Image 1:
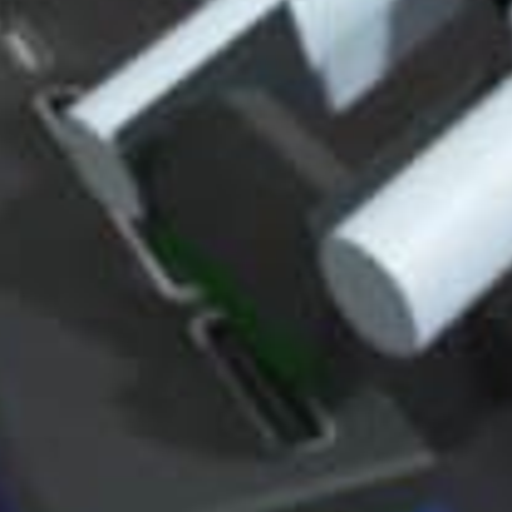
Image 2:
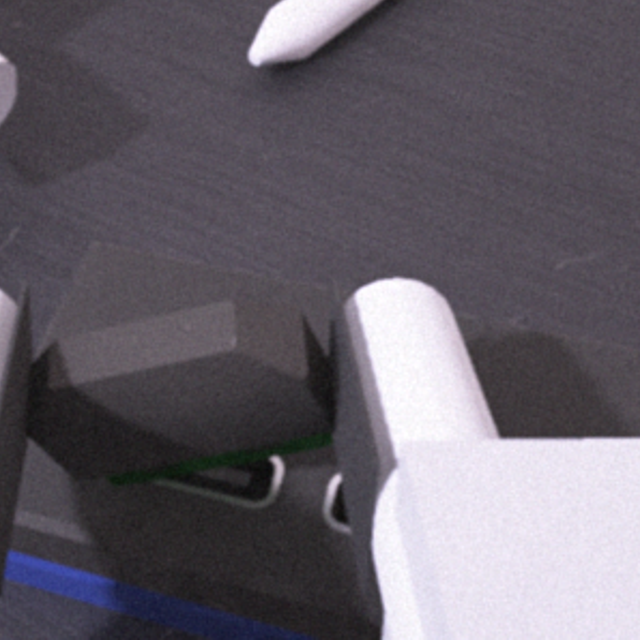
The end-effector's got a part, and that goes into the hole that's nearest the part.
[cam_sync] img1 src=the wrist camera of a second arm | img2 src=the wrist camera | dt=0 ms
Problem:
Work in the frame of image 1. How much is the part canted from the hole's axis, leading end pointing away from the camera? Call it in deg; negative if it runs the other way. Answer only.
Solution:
8
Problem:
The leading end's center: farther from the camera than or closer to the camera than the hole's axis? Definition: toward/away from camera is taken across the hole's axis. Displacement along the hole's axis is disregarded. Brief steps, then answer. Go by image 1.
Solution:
Image 1: leading end at [235, 307], hole at [260, 377]
Image 2: leading end at [219, 444], hole at [159, 454]
Let g be the gap along the axis, d the offset away from image 1's camera, and s the offset to the right in image 1
s ≈ -3.0 mm
In image 1 it looks 8.8 mm out along the axis: 0.82 g + 0.58 d + 0.01 s = 8.8
In image 2 it looks -0.1 mm out along the axis: 0.55 g - 0.62 d - 0.55 s = -0.1
Solving: g = 5.4 mm, d = 7.6 mm
Answer: Farther
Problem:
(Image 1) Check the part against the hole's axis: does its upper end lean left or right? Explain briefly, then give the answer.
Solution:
Leading end at [235, 307]
20 mm back along its center line: [280, 180]
If it were straight, that would be at [232, 163]
The difference has a component of 48.3 px right
At about 8.45 px/mm, that's 48.3 / 8.45 = 5.7 mm
Its upper end leans asin(5.7 / 20) = 17° that way, so its leading end points left
Answer: Right
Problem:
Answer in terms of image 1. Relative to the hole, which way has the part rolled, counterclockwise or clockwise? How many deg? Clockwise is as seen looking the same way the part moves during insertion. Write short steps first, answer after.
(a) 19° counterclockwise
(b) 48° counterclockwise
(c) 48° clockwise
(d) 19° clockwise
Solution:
Across its leading end, its midline runs from [167, 236] to [308, 381]
Matched to the hole, that would run from [197, 232] to [276, 388]
So it's rolled about 19° counterclockwise
Answer: a
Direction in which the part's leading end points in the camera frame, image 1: [-0.29, 0.69, 0.66]
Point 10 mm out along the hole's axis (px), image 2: [152, 407]
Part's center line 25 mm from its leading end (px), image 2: [142, 347]
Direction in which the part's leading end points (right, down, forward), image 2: [0.36, 0.60, 0.71]
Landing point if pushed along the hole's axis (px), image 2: [222, 470]
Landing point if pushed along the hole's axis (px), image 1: [236, 343]
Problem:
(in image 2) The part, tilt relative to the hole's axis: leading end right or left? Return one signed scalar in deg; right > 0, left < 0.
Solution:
17
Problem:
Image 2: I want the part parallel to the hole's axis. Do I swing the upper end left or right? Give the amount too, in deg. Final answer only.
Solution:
Right, 17°
